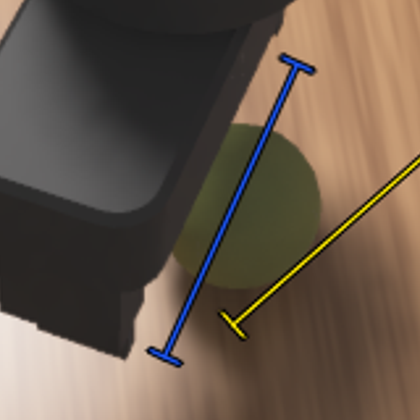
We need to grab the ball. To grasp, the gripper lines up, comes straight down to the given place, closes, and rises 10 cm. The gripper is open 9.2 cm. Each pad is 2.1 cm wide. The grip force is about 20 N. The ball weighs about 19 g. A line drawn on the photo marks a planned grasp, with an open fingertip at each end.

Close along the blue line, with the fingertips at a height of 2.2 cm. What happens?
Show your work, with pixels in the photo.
Open fingertips: [164, 356] and [297, 64]
Way in: clear.
The fingers overlap it by 1.7 cm from their tips.
Width at the pads: 3.8 cm
Once gripped, the pads press on it about 10° from head-on.
Weight: about 19 g
Center of mass: [238, 206], 0.1 cm horizontally from the middle of where it's gripped
The pads can hold that.
Answer: It's held firmly, and lifts cleanly.
